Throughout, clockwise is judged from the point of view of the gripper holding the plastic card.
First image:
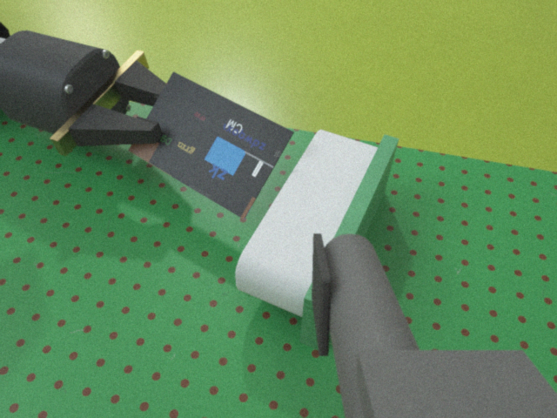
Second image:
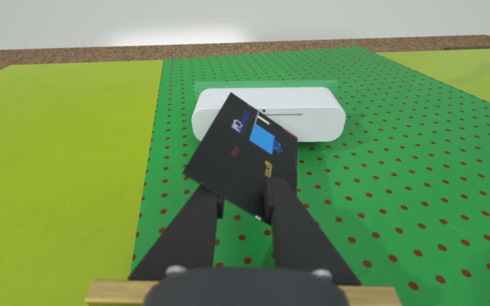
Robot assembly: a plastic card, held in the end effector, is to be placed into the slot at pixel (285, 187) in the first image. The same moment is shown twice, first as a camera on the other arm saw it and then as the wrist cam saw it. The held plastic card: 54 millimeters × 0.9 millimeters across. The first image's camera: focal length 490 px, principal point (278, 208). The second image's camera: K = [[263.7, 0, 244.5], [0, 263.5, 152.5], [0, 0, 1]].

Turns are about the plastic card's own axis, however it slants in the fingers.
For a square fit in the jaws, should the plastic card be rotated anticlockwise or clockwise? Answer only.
anticlockwise
